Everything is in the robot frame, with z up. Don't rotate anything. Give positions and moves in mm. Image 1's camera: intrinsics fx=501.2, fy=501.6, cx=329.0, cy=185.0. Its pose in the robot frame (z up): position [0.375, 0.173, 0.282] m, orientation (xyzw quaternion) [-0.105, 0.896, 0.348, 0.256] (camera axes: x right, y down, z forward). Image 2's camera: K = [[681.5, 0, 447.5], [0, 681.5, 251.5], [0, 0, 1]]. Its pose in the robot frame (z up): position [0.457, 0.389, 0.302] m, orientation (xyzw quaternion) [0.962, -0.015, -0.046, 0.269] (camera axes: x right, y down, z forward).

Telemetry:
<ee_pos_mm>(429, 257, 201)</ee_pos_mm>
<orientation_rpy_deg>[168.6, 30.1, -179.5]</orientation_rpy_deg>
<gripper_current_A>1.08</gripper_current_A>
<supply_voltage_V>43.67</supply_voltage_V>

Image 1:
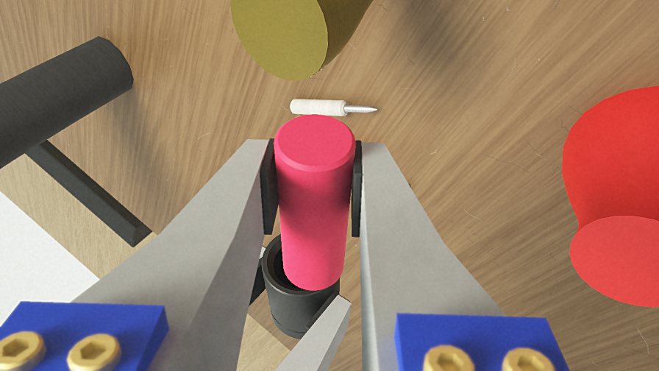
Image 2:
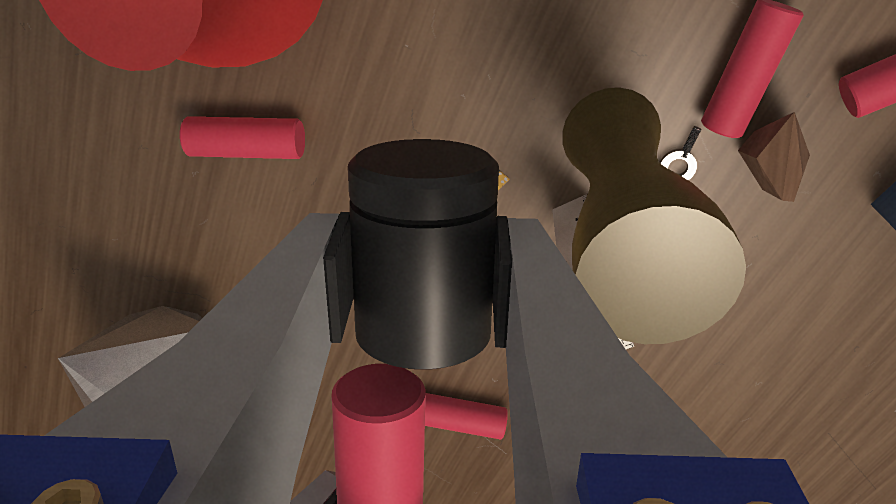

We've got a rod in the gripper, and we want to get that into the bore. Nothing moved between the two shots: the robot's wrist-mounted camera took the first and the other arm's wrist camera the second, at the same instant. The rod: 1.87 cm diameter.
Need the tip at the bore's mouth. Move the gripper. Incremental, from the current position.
(9, 10, -6)
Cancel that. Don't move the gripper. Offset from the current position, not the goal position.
(0, 0, 0)
